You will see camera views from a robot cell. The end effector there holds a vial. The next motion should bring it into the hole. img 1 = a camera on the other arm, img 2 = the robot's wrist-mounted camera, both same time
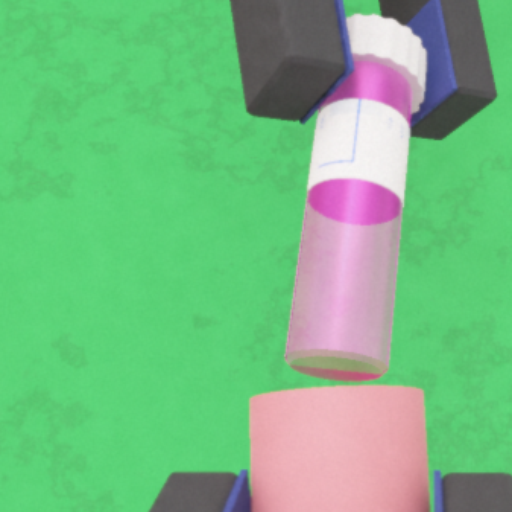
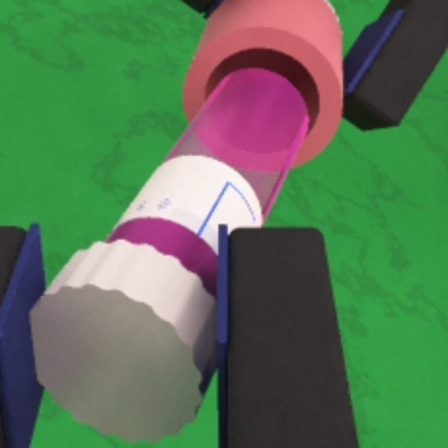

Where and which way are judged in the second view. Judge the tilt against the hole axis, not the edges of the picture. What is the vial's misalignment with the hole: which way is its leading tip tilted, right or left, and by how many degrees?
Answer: Right, 10.1 degrees
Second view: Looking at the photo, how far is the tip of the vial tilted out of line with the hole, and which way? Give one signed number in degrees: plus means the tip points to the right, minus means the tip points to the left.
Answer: 10.1°
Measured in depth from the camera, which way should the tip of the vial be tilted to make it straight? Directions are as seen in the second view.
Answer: Away from the camera
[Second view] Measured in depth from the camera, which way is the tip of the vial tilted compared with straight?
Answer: Toward the camera
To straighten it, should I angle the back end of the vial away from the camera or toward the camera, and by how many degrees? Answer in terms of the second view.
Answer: Toward the camera, 3.7 degrees
